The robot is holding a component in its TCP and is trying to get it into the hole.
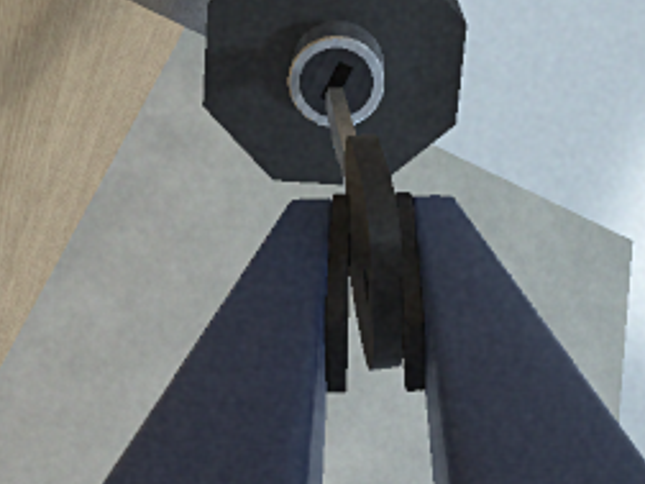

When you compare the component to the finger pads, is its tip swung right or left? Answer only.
Left
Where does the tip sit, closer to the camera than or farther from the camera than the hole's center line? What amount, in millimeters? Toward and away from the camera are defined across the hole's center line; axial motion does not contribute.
Closer, 0.6 mm
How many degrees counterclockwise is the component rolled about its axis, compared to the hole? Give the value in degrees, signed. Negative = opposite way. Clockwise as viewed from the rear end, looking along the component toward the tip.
28
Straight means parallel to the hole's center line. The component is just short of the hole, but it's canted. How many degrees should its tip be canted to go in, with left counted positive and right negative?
-8°
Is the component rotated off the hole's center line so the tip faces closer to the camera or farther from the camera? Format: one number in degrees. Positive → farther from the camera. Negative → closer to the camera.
-2
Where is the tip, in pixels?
[333, 101]
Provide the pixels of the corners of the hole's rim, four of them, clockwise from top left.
[339, 61], [353, 67], [333, 104], [319, 97]
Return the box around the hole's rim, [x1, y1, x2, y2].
[319, 61, 353, 104]
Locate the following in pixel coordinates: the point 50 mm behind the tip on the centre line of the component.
[381, 286]
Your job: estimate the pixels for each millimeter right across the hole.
5.6
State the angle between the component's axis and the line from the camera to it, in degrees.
26 degrees
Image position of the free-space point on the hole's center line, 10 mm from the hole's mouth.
[334, 104]
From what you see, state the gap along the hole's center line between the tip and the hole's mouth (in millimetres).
10.2 mm
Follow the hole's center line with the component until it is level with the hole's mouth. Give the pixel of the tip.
[335, 79]
